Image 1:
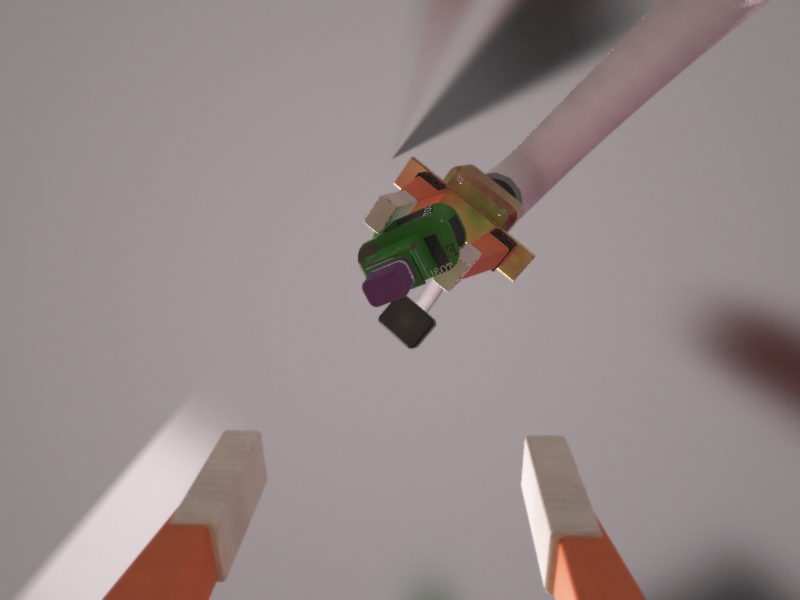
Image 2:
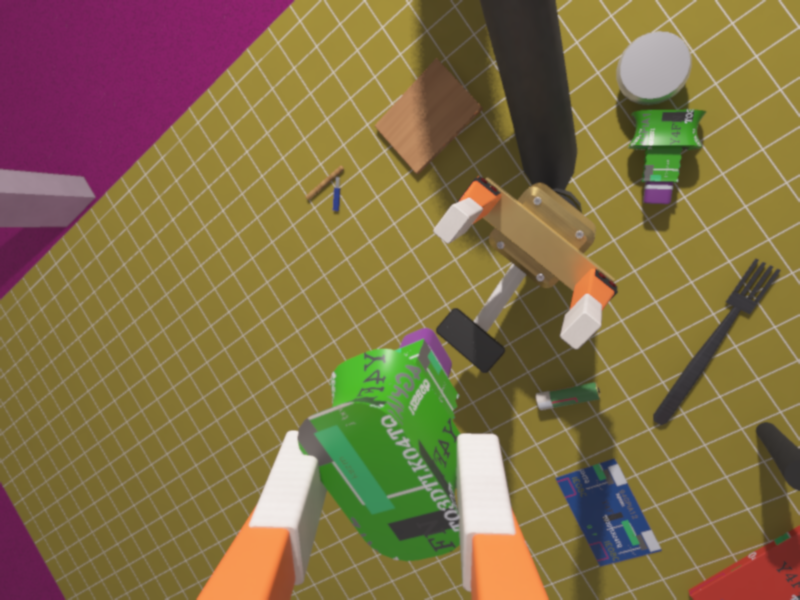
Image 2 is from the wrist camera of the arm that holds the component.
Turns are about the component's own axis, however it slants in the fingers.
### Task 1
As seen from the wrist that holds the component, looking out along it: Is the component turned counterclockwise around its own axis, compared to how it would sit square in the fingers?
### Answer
yes
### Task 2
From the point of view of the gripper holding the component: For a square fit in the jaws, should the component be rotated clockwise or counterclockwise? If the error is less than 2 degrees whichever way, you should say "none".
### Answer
clockwise
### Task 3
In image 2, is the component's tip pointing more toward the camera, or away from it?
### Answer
away
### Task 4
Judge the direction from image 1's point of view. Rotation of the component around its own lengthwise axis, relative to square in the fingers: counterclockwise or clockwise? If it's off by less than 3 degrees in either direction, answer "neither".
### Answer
clockwise
